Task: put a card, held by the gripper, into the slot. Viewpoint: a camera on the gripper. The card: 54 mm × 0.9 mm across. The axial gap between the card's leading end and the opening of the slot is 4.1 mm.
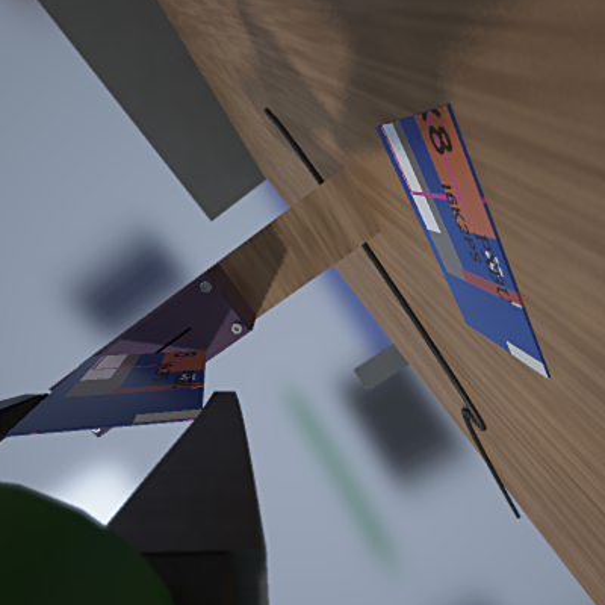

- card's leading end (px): [149, 354]
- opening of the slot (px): [148, 358]
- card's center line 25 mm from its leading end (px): [141, 368]
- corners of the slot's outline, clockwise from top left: [108, 386], [188, 327], [190, 330], [110, 388]
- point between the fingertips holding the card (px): [133, 399]
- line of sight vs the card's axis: 16.6°
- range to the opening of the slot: 21.9 cm
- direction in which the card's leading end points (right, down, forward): [-0.20, -0.33, 0.92]
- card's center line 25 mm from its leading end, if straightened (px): [132, 370]
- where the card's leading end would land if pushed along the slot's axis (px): [152, 351]
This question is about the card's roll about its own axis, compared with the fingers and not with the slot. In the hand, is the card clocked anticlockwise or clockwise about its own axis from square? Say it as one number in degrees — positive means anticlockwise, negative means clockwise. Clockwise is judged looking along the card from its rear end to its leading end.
-0.3
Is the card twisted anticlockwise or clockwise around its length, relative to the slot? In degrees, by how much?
33.9° clockwise
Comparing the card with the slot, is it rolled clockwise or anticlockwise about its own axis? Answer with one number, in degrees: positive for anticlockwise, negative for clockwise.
-33.9
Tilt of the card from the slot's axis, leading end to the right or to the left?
left
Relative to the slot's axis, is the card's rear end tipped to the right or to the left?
right
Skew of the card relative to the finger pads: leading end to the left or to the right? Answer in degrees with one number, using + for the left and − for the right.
+10.9
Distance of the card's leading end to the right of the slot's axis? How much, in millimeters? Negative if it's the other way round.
+2.3
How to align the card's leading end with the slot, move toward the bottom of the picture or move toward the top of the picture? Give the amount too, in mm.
3.6 mm down
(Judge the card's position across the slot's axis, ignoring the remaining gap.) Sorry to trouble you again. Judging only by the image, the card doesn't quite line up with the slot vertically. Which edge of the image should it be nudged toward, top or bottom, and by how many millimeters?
Bottom, 3.6 mm
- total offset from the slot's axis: 4.2 mm
